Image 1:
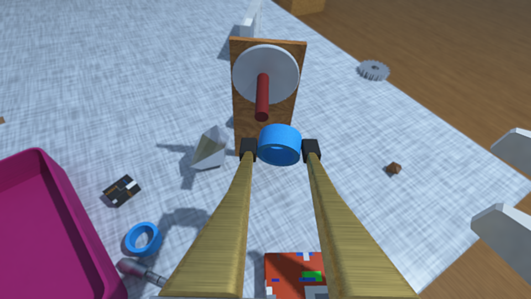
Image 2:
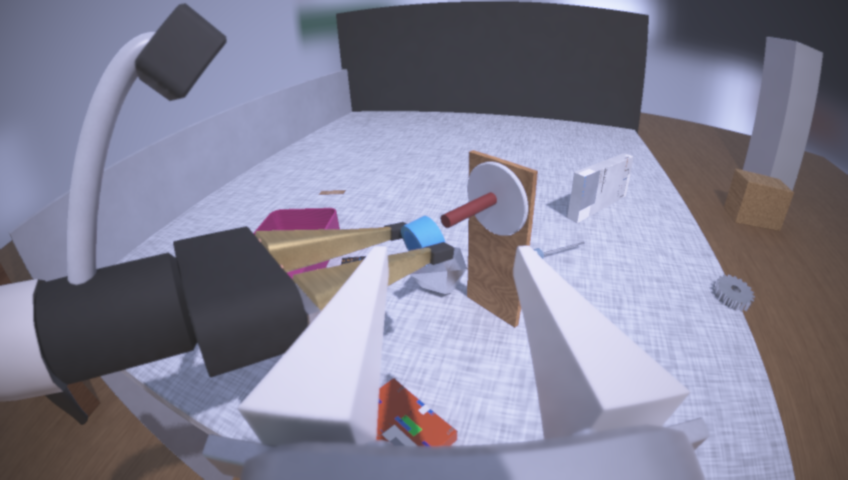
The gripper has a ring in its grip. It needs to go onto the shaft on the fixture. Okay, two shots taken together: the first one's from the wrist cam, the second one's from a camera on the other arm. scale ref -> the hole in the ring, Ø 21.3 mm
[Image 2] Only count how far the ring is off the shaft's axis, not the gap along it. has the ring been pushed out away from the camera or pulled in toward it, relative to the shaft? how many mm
pulled in toward the camera, 13.2 mm

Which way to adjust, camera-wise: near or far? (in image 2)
Far.

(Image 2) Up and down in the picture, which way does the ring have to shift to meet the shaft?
Up

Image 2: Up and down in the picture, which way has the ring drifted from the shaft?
Down

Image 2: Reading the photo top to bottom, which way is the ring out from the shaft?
Toward the bottom

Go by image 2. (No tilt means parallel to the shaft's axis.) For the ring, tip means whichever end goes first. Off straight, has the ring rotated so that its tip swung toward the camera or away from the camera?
Toward the camera

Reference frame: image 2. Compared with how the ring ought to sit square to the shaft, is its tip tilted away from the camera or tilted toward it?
Toward it
